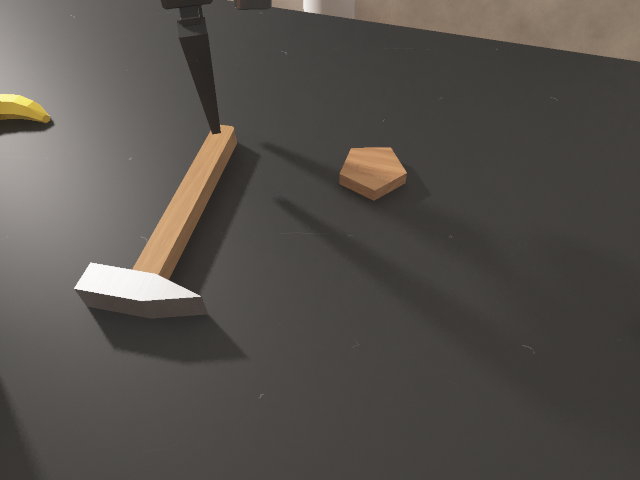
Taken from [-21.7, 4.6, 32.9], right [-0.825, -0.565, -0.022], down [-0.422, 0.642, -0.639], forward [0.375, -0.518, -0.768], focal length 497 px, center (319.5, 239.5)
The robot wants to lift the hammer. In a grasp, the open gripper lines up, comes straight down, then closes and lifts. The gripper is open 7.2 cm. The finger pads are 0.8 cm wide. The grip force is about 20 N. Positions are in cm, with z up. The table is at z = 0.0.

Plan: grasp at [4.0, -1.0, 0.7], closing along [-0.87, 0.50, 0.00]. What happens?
A finger catches its edge, and pushes it aside.
